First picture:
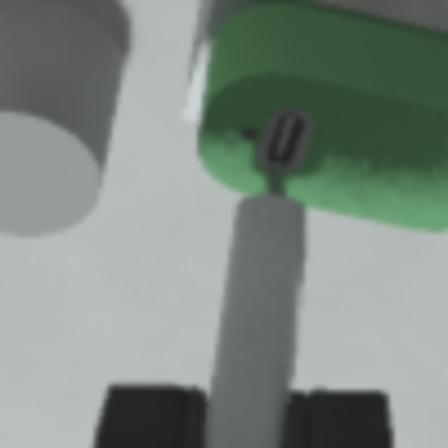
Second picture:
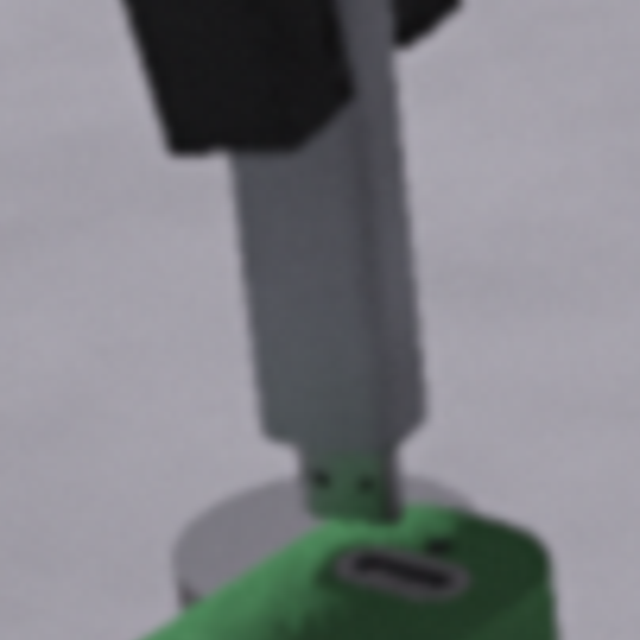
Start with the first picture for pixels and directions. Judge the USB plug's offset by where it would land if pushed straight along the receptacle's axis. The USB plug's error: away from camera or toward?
Away from the camera.
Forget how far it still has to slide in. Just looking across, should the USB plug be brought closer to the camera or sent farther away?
closer
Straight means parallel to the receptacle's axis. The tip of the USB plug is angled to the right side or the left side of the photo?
It is angled to the right side.
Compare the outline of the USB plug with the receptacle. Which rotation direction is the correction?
Clockwise
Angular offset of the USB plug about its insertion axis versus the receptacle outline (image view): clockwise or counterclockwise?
counterclockwise
